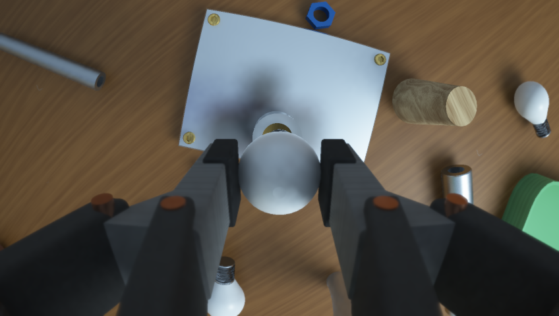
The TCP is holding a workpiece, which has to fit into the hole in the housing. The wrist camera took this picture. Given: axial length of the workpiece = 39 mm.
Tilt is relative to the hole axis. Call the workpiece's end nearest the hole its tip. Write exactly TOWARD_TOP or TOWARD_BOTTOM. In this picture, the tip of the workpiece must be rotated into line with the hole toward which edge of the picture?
TOWARD_BOTTOM

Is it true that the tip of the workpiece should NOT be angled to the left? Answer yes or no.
no
